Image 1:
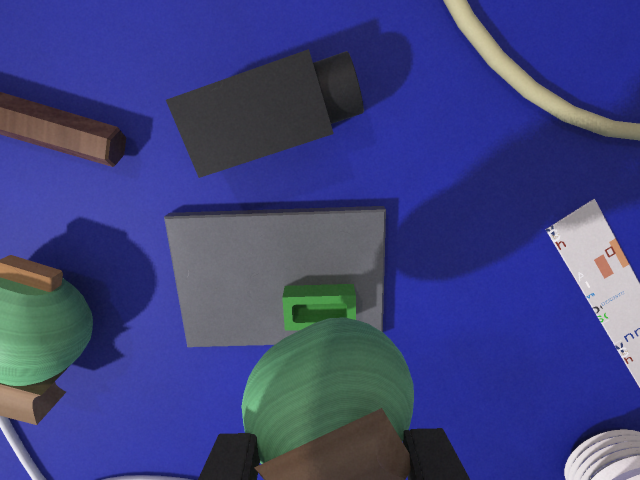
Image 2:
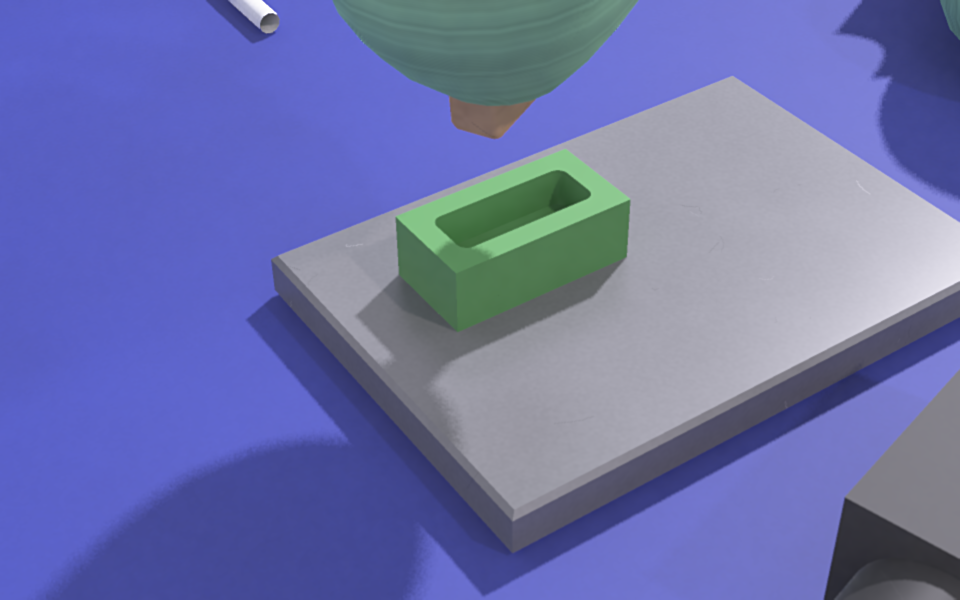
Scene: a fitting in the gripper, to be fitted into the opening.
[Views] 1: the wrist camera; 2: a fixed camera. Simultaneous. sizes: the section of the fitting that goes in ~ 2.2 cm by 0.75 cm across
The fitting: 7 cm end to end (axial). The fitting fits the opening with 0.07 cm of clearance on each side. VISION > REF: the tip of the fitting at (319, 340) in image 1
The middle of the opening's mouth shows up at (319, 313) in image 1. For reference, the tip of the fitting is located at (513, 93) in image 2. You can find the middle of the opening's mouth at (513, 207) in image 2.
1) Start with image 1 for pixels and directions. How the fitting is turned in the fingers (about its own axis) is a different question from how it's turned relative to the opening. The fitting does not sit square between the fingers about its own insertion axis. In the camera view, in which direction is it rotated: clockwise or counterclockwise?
Counterclockwise
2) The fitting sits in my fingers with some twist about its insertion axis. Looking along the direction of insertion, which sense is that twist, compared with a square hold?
Counterclockwise
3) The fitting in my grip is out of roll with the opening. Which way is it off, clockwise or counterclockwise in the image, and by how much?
Counterclockwise, by 26°.
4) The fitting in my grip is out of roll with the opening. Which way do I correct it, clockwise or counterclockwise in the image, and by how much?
Clockwise, by 26°.
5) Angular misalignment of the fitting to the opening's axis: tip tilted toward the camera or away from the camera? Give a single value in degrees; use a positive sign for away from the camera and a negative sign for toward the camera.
0
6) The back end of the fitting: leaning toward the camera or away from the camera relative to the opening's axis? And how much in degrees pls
0°
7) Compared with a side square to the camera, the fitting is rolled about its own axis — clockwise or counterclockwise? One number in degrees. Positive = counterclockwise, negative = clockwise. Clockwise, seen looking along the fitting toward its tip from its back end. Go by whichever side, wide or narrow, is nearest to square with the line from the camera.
+21
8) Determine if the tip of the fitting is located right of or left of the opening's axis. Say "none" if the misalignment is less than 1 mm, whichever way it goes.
none
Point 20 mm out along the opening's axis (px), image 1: (319, 341)
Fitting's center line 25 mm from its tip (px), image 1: (326, 386)
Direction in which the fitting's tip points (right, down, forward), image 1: [-0.08, -0.33, 0.94]
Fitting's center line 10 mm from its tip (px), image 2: (509, 30)
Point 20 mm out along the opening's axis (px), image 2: (514, 89)
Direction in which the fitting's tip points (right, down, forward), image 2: [0.07, 0.74, 0.67]
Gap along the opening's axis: 20 mm
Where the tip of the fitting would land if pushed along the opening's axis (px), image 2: (513, 208)
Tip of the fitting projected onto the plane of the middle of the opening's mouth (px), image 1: (320, 313)
